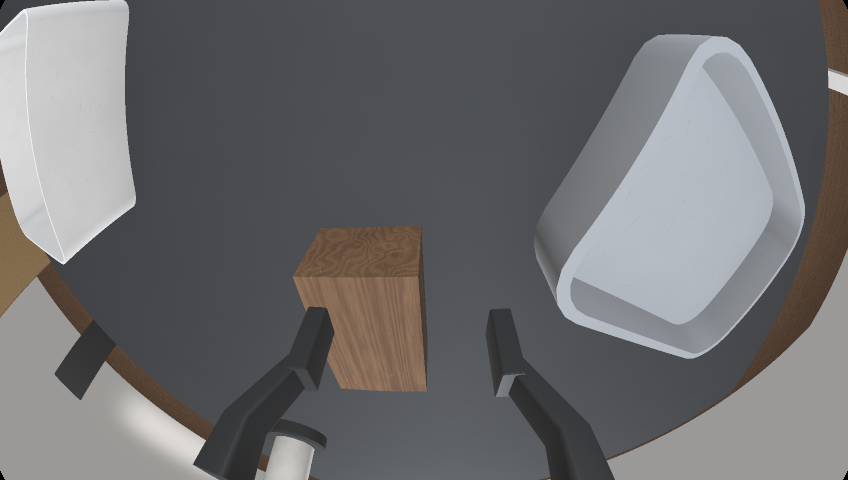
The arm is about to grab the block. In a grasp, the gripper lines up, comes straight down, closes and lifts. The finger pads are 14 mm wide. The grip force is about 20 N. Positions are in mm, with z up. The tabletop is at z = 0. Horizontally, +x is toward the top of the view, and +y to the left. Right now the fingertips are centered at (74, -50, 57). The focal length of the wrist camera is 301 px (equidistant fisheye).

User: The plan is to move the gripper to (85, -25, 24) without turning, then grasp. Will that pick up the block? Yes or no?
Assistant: Yes
